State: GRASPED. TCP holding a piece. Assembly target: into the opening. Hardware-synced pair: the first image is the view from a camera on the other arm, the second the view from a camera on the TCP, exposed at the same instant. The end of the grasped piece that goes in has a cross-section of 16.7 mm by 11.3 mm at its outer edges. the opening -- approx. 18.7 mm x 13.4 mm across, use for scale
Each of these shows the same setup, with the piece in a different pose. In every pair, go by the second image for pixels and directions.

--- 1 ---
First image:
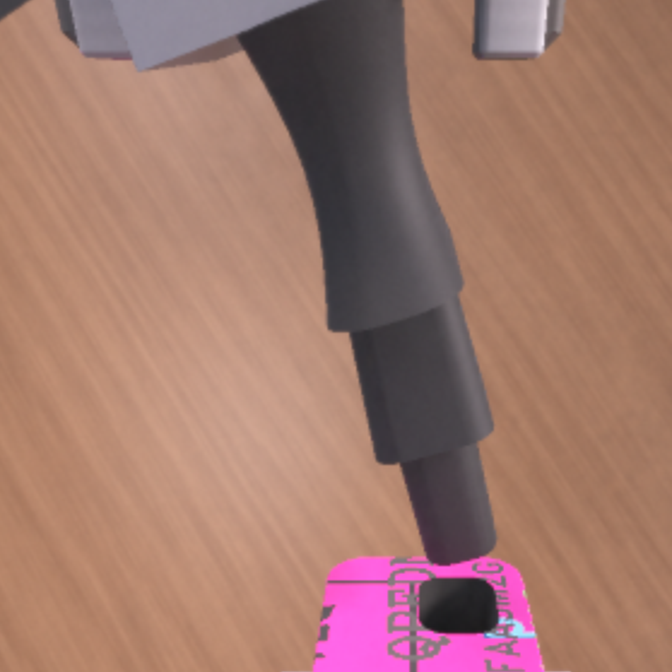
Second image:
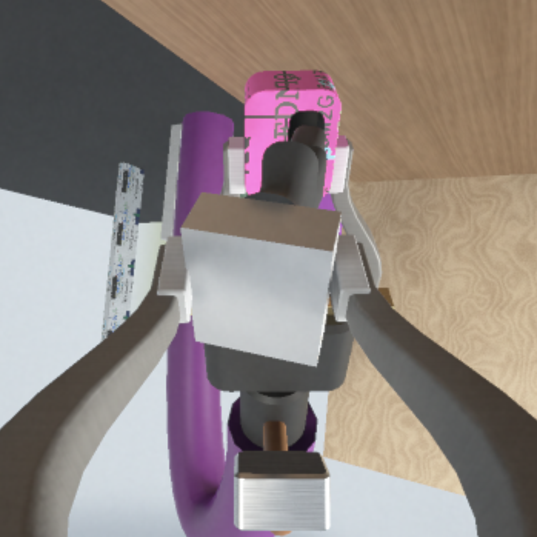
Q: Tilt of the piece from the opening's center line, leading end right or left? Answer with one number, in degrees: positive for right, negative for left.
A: 15
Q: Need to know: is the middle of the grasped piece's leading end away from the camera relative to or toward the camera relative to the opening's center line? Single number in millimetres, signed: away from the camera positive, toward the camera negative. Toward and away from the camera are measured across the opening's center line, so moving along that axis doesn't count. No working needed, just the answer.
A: -0.9
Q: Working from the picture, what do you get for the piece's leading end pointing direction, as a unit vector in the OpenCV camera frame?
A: [0.28, -0.66, 0.69]
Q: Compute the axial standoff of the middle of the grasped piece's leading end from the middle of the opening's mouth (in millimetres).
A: 11.8

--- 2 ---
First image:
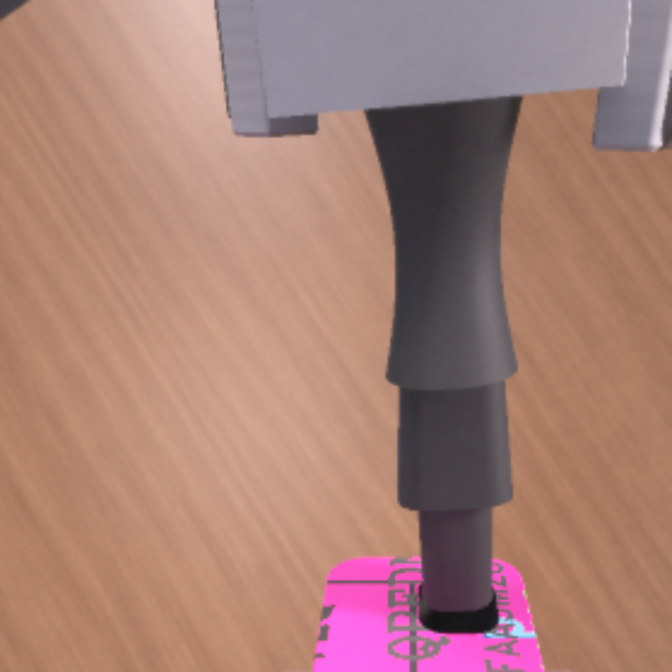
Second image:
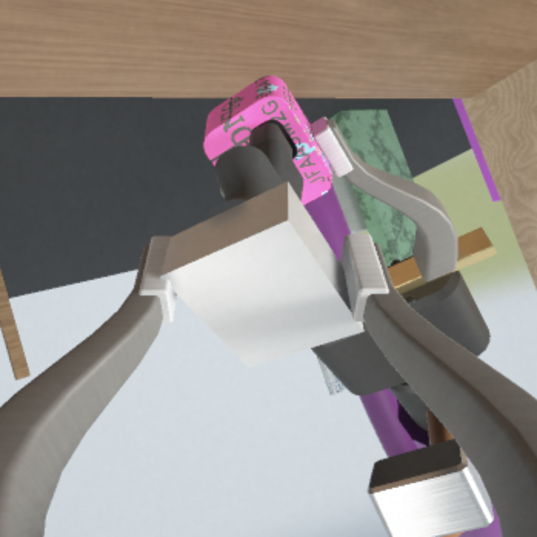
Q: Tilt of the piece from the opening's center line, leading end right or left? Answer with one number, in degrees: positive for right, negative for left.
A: 4
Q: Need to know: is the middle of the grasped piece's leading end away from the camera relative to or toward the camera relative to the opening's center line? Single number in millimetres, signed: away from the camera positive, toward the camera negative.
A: -1.5
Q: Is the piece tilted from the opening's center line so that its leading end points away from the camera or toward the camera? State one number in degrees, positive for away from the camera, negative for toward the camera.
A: -2
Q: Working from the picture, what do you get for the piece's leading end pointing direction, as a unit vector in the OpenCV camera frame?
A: [0.07, -0.69, 0.72]
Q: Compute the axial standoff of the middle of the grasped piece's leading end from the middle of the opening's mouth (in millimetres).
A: 2.4

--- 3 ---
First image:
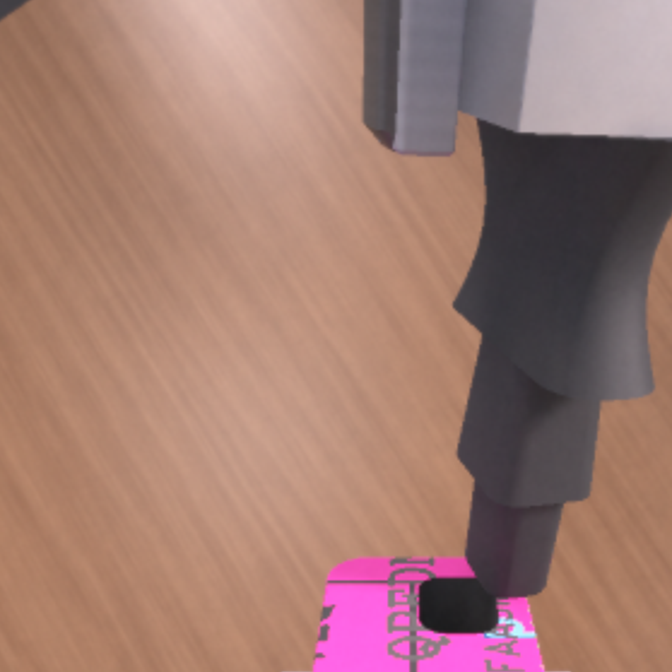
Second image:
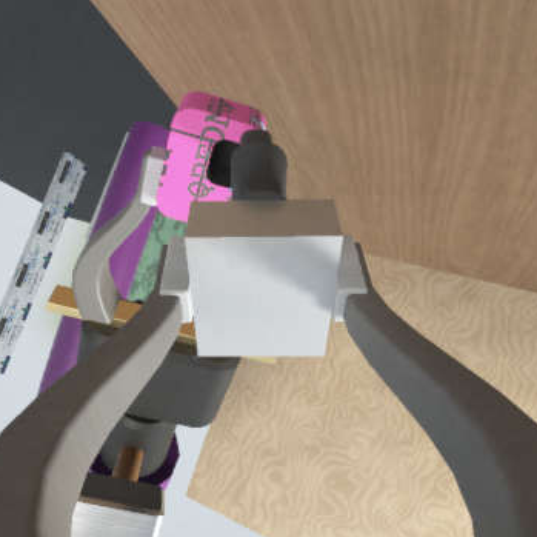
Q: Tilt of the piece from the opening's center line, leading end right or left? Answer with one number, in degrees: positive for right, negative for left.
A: -2
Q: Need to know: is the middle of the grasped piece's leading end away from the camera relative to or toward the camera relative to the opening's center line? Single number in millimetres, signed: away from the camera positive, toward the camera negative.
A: -7.1
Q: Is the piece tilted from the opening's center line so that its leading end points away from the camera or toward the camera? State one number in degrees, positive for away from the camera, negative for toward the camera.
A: -4
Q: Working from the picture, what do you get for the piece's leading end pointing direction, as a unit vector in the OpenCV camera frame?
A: [0.02, -0.66, 0.75]
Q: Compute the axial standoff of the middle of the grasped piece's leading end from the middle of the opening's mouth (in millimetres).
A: 1.0

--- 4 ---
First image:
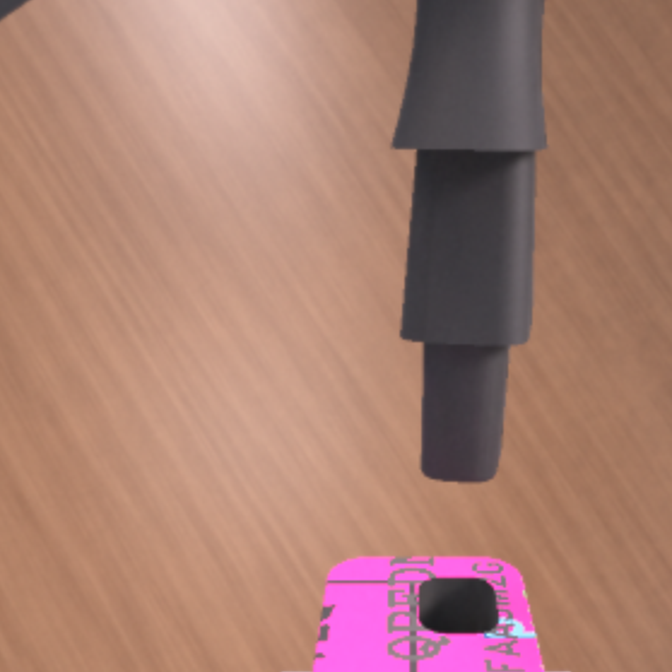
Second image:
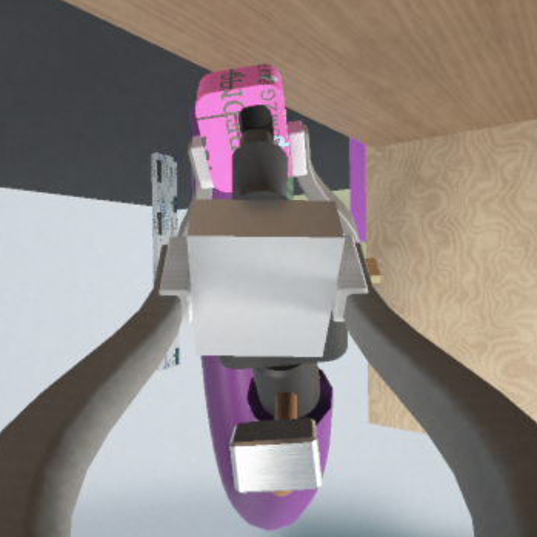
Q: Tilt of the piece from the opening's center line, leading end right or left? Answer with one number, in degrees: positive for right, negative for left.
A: 0
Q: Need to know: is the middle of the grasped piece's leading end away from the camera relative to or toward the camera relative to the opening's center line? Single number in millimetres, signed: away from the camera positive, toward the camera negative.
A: -2.9
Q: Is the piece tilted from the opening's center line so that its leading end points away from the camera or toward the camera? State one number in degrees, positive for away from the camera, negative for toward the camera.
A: 3
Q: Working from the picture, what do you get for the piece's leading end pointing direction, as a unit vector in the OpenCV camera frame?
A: [0.02, -0.66, 0.75]
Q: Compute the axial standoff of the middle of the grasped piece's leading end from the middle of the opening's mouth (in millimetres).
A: 22.8
